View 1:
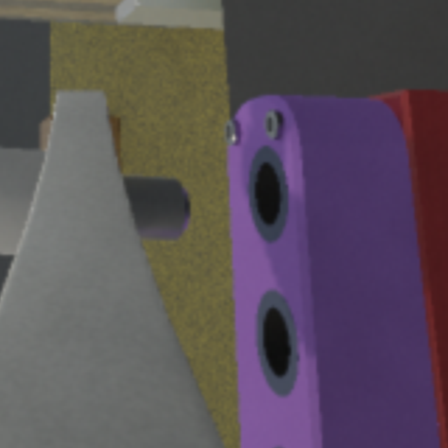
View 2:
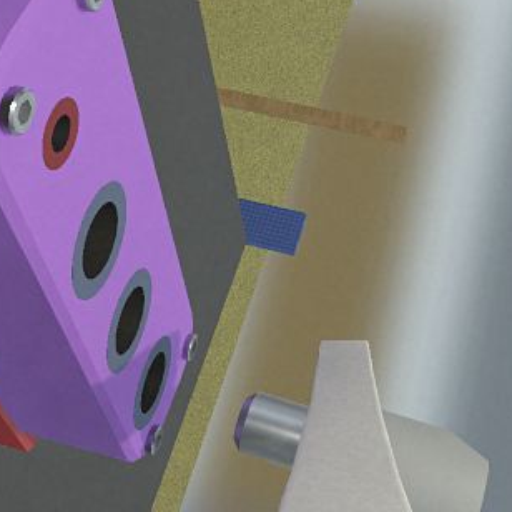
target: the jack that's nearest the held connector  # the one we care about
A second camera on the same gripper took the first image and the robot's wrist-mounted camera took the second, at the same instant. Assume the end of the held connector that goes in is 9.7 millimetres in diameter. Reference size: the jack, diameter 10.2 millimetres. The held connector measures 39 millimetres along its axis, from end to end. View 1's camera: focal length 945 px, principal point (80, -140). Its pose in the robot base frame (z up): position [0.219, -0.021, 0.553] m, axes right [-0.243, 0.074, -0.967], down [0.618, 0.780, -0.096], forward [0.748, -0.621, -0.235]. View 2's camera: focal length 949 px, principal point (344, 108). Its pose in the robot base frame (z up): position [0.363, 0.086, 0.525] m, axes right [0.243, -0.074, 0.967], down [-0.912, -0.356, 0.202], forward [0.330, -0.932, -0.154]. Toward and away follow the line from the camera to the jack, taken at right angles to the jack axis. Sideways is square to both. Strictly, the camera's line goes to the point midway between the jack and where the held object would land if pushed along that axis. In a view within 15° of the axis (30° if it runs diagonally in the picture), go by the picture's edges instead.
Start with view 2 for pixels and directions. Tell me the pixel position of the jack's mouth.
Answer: (153, 382)

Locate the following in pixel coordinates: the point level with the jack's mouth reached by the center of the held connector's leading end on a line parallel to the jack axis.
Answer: (143, 393)

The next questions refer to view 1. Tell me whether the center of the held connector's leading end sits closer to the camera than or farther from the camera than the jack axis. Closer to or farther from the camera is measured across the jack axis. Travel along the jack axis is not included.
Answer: closer

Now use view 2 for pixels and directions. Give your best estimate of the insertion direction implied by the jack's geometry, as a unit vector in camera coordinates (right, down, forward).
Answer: [-0.97, -0.20, 0.15]

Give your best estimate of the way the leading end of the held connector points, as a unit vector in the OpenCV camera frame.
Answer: [-0.96, -0.25, 0.14]

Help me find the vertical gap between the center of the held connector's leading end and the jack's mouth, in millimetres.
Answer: 17

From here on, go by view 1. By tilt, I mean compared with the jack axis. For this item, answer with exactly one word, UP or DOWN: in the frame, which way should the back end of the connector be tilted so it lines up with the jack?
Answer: DOWN

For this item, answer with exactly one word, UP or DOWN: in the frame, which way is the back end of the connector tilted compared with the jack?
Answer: UP

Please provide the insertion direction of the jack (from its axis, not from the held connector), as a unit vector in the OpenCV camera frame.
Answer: [0.97, 0.10, 0.23]

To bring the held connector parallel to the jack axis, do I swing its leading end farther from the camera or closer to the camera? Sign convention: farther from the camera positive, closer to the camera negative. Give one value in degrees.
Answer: -2

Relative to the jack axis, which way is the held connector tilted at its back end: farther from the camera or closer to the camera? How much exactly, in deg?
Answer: 2° closer

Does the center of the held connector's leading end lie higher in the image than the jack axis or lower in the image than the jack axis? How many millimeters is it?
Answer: 3 mm lower

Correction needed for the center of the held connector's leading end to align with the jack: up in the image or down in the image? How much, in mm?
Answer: 3 mm up

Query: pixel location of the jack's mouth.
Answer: (267, 193)

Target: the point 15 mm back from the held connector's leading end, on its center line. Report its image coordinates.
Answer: (93, 204)

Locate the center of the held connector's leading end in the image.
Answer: (182, 209)

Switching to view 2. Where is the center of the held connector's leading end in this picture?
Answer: (241, 419)

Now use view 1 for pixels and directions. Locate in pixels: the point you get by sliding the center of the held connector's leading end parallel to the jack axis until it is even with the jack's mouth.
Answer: (276, 210)

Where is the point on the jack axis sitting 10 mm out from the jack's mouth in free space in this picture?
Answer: (212, 192)

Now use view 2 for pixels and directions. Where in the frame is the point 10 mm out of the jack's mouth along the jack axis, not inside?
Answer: (210, 397)

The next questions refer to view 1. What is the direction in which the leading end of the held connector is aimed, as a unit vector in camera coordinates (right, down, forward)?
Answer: [0.96, 0.14, 0.25]
